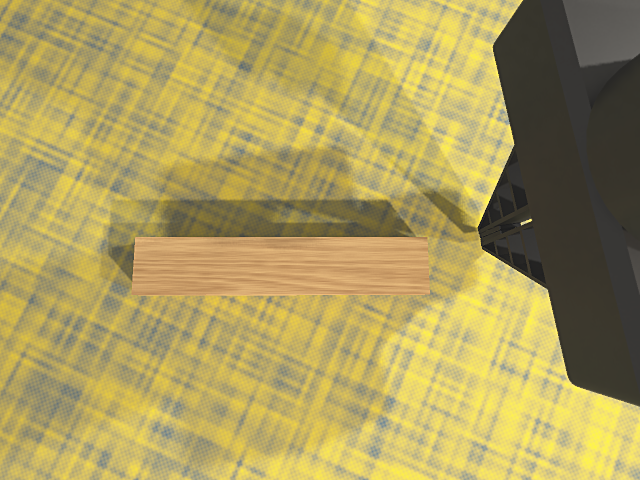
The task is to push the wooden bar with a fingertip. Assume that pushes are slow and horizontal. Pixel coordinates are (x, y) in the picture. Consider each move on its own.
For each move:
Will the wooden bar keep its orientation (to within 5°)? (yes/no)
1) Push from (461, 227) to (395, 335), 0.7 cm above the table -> no
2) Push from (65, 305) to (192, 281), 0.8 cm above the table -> yes
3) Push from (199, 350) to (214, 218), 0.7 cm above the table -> no
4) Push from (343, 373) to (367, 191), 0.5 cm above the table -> no
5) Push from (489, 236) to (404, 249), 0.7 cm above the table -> yes
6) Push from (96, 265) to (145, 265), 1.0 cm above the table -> yes
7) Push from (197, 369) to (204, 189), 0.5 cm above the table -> no
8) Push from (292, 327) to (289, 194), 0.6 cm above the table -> no
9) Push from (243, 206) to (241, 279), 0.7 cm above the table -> no
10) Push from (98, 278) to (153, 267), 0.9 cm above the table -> yes
